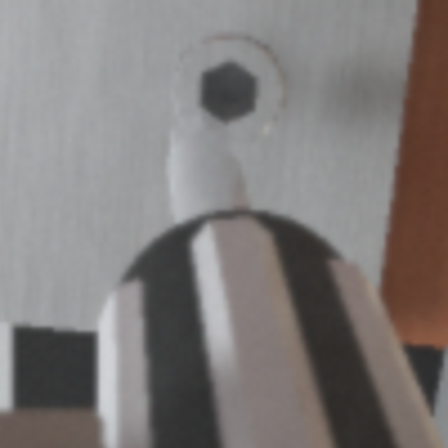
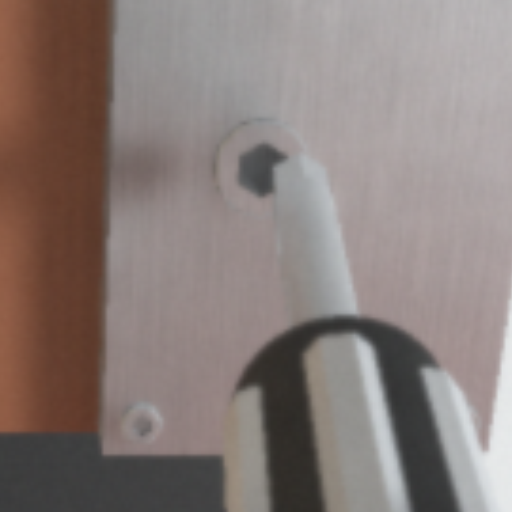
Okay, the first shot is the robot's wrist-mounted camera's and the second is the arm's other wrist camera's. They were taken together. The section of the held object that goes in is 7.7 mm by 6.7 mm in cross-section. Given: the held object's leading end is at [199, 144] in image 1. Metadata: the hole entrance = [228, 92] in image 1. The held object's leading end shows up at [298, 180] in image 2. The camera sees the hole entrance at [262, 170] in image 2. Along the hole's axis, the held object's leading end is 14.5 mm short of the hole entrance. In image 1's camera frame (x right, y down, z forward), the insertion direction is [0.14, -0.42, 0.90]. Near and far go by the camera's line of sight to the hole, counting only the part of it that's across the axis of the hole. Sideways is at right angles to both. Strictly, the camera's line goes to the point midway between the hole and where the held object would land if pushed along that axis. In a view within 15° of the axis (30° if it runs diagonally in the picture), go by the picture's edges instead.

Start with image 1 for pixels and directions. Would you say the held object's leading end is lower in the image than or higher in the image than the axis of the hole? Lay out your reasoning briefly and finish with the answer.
Tip at [199, 144], hole at [228, 92]
Gap along the axis ≈ 14.5 mm
Pushed straight in, it lands at [207, 113]
Its miss has a component of 21.5 px toward the bottom of the picture
Scale that way ≈ 8.16 px/mm
Offset = 21.5 / 8.16 = 2.6 mm
So: Lower
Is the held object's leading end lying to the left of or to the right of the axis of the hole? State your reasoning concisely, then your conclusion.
Tip at [199, 144], hole at [228, 92]
Gap along the axis ≈ 14.5 mm
Pushed straight in, it lands at [207, 113]
Its miss has a component of 19.7 px to the left
Scale that way ≈ 8.27 px/mm
Offset = 19.7 / 8.27 = 2.4 mm
So: Left
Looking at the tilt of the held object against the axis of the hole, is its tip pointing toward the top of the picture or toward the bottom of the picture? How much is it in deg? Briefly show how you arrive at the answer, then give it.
Tip at [199, 144]
50 mm back along its center line: [223, 267]
If it were straight, that would be at [160, 288]
The difference has a component of 22.9 px toward the top of the picture
At about 10.31 px/mm, that's 22.9 / 10.31 = 2.2 mm
Its rear end leans asin(2.2 / 50) = 3° that way, so its tip points toward the bottom of the picture
So: Down, 3°
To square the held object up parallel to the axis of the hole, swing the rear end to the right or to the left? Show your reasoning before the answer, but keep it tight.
Tip at [199, 144]
50 mm back along its center line: [223, 267]
If it were straight, that would be at [160, 288]
The difference has a component of 62.2 px to the right
At about 10.85 px/mm, that's 62.2 / 10.85 = 5.7 mm
Its rear end leans asin(5.7 / 50) = 7° that way, so its tip points to the left
So: Left
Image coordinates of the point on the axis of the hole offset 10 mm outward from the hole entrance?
[223, 113]
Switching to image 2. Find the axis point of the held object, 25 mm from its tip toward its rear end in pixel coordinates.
[310, 249]
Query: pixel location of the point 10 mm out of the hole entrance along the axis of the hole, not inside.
[274, 191]
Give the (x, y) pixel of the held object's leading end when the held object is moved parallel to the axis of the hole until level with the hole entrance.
[280, 150]
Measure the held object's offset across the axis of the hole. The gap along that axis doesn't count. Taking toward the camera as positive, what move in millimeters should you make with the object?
-1.0 mm
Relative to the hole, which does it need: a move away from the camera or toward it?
away
